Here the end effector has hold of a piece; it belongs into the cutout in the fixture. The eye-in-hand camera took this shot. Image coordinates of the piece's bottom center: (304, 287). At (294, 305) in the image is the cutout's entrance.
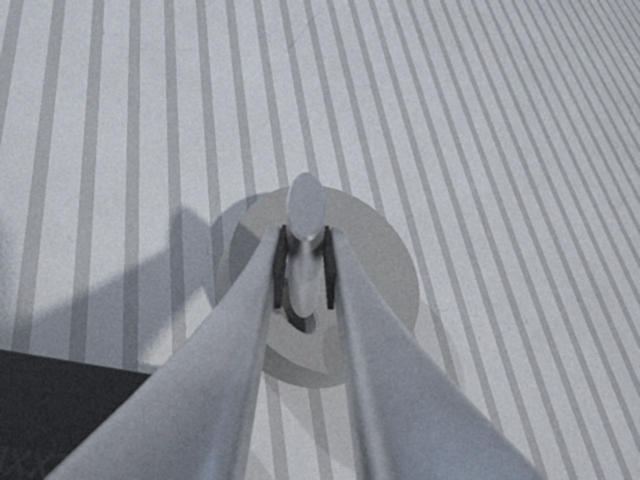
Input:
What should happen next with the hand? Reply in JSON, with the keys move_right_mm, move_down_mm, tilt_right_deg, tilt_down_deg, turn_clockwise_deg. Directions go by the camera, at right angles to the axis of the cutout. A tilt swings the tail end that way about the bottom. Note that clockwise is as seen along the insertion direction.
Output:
{"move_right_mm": 1.2, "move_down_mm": 1.4, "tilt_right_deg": 20, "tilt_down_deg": 3, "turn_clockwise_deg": -41}
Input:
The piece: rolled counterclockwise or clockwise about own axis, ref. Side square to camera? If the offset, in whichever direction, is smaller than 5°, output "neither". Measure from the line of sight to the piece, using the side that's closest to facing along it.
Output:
neither
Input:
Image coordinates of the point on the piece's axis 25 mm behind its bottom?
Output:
(305, 251)
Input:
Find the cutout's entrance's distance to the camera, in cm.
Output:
19.1 cm
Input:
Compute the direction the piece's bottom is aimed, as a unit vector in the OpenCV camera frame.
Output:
[-0.04, 0.54, 0.84]
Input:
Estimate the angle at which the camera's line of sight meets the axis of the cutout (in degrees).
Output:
29
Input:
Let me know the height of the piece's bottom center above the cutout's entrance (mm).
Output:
14.0
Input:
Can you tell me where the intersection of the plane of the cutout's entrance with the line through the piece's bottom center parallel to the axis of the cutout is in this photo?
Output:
(291, 301)
